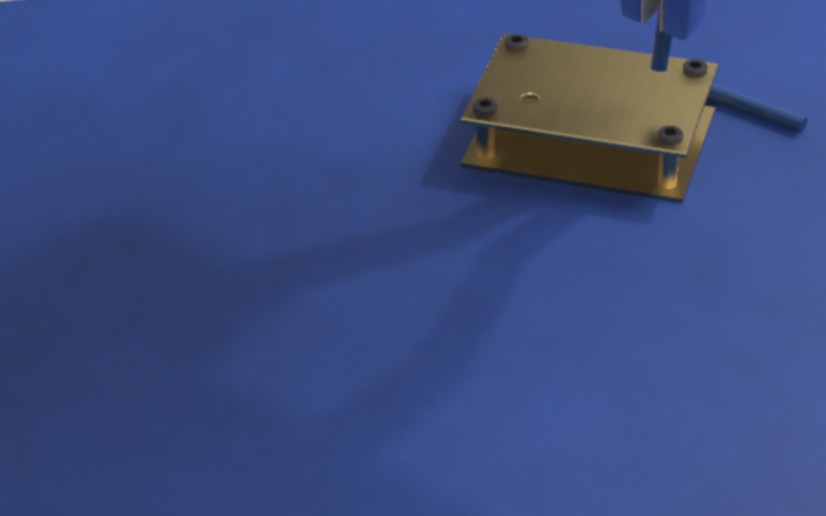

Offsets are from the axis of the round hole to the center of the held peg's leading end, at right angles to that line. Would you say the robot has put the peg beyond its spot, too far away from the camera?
No
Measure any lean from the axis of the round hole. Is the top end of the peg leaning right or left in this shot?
Right.
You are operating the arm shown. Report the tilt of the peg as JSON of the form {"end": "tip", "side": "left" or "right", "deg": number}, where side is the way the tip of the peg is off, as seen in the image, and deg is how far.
{"end": "tip", "side": "left", "deg": 5.4}
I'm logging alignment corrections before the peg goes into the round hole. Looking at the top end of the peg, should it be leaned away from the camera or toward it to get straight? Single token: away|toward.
toward
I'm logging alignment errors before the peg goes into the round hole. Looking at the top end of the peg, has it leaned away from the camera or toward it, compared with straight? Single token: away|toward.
away
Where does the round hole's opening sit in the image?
(529, 98)
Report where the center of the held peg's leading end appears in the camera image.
(658, 68)
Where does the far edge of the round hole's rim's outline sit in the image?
(530, 93)
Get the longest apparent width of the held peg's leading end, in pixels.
17 px
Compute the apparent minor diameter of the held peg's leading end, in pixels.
6 px
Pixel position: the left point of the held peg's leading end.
(650, 67)
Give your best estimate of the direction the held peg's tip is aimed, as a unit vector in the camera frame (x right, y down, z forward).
[-0.05, 0.88, 0.48]
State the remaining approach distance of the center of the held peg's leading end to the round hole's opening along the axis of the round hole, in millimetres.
11.3 mm
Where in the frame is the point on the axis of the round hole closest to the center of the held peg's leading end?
(530, 64)
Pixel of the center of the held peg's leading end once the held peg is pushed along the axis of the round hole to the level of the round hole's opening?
(656, 102)
